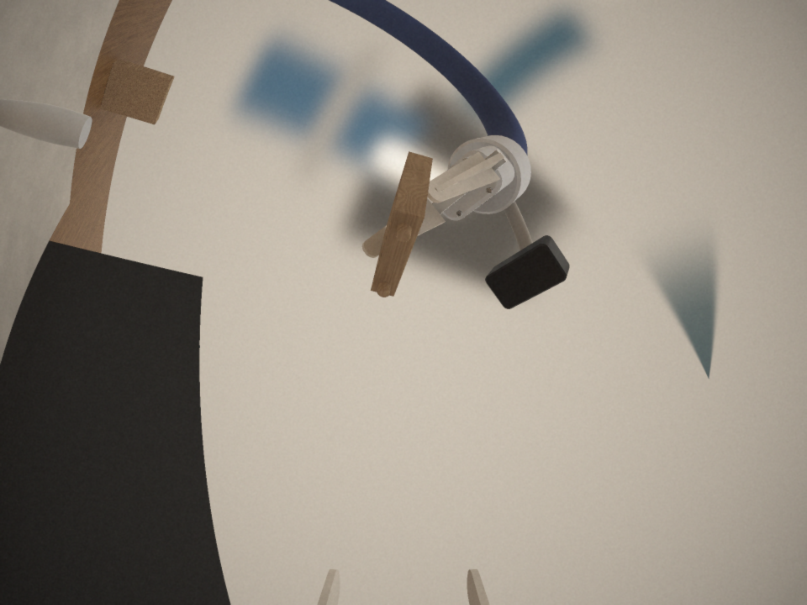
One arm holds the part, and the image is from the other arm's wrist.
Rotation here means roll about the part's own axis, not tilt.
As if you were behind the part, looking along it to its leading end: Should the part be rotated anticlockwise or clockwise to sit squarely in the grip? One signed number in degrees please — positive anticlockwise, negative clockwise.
24
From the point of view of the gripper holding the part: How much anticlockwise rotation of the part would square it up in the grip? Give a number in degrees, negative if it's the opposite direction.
24
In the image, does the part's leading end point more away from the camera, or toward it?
toward
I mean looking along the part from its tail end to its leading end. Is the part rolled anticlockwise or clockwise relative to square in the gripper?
clockwise
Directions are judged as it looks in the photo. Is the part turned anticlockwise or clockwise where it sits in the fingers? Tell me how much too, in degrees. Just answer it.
24 degrees anticlockwise
